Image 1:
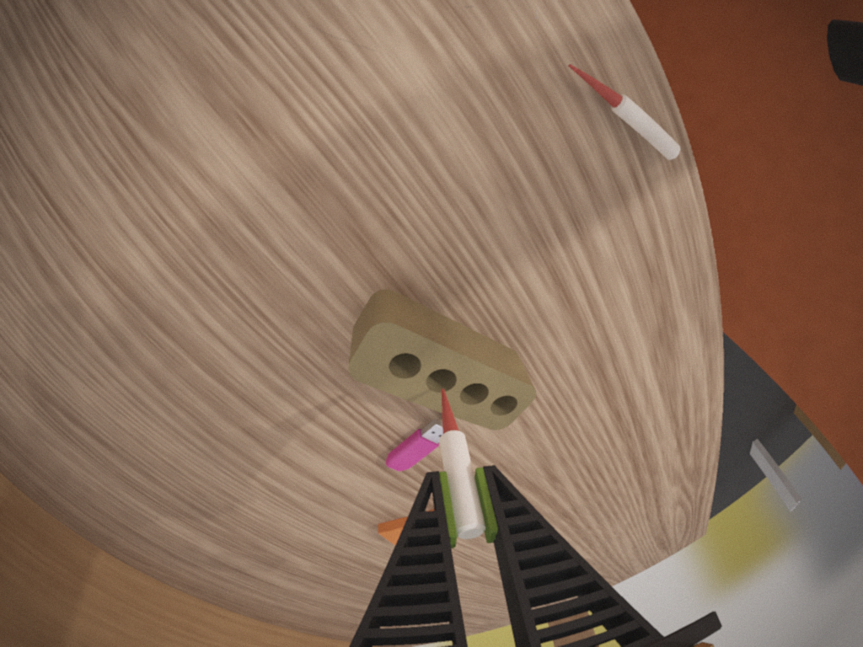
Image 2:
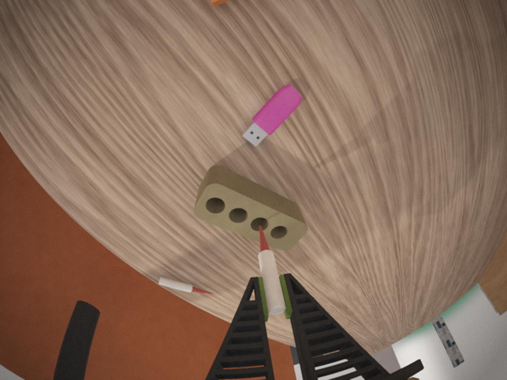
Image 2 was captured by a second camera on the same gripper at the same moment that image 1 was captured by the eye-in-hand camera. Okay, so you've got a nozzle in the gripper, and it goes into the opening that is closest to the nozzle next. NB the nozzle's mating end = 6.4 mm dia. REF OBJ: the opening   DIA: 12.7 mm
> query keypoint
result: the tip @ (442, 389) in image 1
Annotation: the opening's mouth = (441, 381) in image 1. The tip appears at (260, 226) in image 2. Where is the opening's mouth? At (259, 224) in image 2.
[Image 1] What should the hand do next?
It's lined up and straight, so slide it straight in.
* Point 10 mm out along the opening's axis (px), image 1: (444, 397)
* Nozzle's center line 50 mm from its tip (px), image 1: (463, 496)
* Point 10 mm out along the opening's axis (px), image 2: (261, 234)
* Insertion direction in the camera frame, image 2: [-0.10, -0.52, 0.85]
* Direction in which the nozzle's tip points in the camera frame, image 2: [-0.10, -0.52, 0.85]
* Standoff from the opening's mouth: 3.6 mm
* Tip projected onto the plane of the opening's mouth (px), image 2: (259, 222)
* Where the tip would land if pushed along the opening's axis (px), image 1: (441, 384)

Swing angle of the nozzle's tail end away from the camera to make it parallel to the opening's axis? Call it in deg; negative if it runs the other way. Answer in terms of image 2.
0

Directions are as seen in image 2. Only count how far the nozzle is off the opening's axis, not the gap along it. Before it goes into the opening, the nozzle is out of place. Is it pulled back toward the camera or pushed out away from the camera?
Pulled back

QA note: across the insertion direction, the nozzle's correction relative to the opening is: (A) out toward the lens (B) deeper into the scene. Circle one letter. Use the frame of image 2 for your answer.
B
